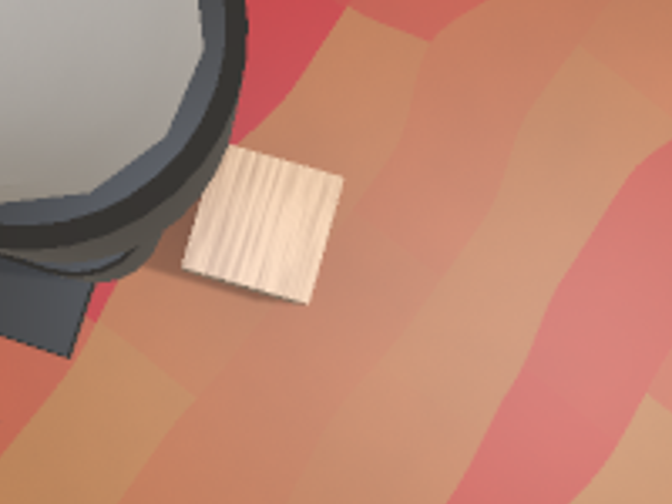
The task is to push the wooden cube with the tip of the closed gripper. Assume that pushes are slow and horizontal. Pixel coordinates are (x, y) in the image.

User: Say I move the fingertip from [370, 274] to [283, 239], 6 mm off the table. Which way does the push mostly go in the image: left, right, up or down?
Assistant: left

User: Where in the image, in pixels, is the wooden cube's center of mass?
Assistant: [259, 226]

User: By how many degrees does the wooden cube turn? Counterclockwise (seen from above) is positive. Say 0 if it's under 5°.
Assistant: 0
